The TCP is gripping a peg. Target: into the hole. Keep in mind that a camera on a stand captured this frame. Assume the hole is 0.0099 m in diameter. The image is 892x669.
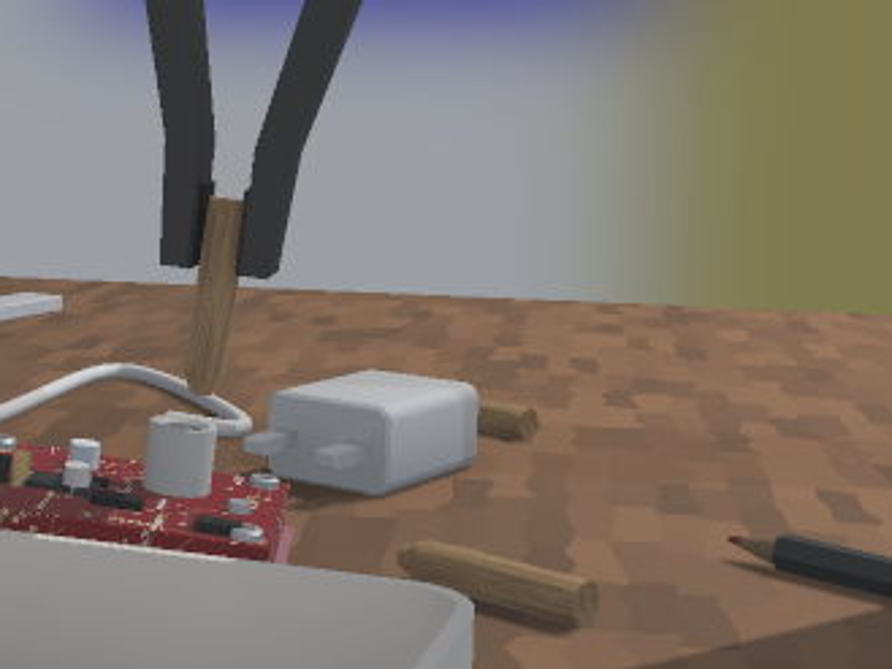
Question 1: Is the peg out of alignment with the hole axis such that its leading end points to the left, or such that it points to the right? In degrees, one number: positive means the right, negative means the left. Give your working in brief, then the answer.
Leading end at [199, 393]
30 mm back along its center line: [220, 260]
If it were straight, that would be at [215, 260]
The difference has a component of 5.1 px to the right
At about 4.55 px/mm, that's 5.1 / 4.55 = 1.1 mm
Its tail end leans asin(1.1 / 30) = 2° that way, so its leading end points to the left
Final answer: -2
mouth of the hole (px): [183, 423]
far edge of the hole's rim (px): [184, 418]
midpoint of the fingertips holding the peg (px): [219, 268]
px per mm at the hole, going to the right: 4.5
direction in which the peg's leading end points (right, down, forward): [-0.15, 0.98, 0.12]
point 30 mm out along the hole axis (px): [199, 291]
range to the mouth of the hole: 37.9 cm
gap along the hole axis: 7.4 mm
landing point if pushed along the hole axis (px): [196, 425]
